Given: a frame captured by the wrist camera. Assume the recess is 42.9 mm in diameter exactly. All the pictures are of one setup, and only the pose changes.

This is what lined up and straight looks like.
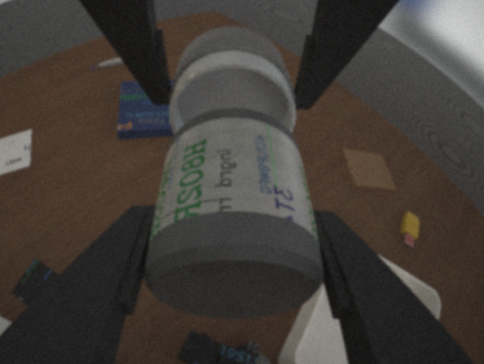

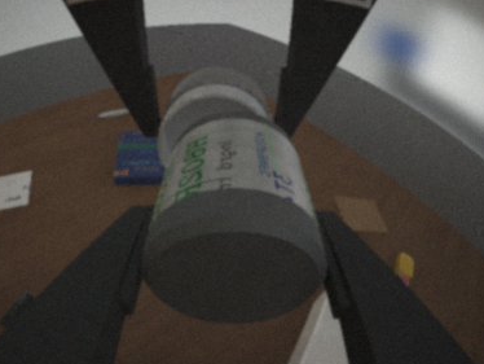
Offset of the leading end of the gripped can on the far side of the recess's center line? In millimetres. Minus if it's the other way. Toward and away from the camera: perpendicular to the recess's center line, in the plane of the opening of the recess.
-5.5

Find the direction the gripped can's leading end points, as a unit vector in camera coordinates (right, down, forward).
[0.05, -0.68, 0.73]

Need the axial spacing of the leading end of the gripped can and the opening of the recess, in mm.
21.3 mm

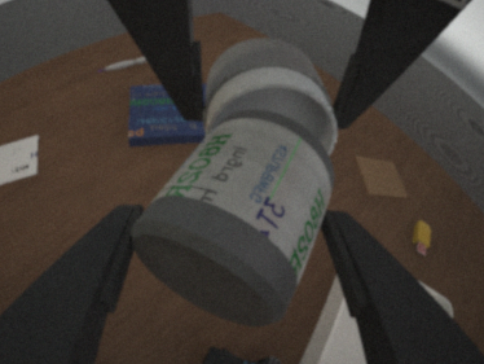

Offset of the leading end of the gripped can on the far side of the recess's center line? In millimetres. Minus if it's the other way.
-2.0

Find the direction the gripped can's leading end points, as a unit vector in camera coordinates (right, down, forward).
[0.48, -0.71, 0.52]

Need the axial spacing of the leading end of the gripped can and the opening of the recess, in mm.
12.8 mm

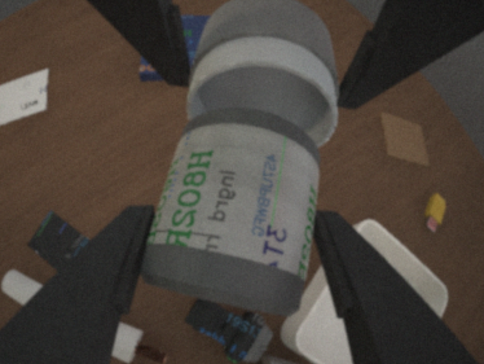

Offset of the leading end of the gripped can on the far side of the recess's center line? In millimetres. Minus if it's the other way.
2.4

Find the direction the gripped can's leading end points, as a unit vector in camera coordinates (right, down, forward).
[0.23, -0.92, 0.31]

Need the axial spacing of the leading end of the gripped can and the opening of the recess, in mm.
8.9 mm

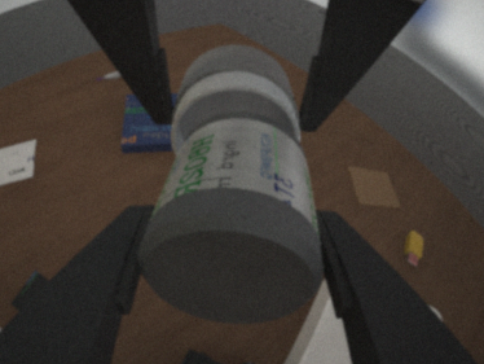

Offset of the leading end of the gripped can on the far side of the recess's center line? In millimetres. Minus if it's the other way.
-0.7

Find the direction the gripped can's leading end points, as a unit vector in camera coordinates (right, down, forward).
[0.14, -0.68, 0.72]

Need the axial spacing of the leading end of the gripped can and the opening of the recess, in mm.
13.0 mm

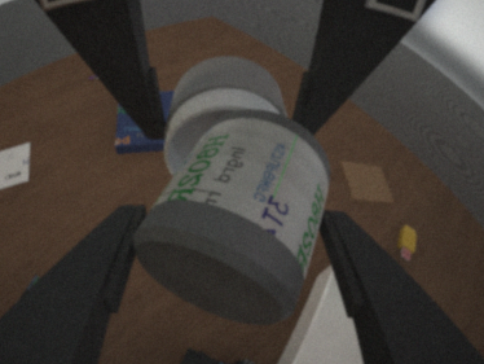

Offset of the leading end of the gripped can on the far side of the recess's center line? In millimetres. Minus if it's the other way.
-9.0

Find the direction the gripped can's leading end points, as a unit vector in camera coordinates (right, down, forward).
[0.41, -0.73, 0.54]

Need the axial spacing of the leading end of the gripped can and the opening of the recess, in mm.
11.8 mm

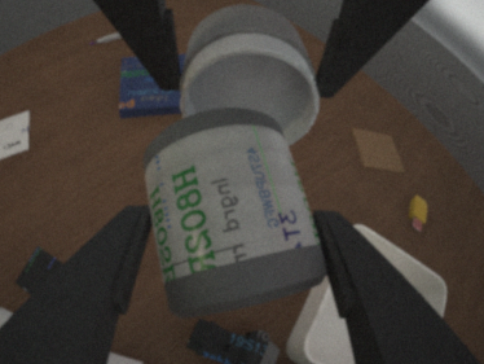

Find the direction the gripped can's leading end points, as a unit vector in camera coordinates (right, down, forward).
[-0.22, -0.93, 0.29]

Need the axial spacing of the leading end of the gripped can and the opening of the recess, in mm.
17.0 mm

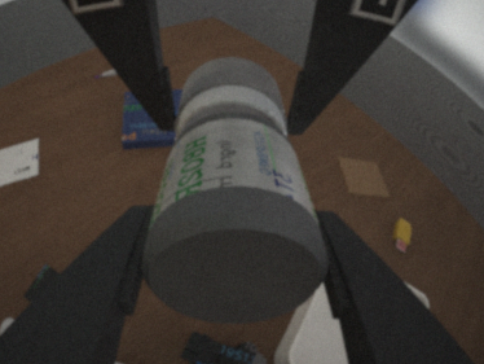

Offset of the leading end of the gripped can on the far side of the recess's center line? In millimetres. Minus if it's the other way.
-12.5

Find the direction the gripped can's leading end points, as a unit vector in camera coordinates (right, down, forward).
[0.04, -0.67, 0.74]

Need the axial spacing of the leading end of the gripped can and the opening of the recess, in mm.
23.7 mm
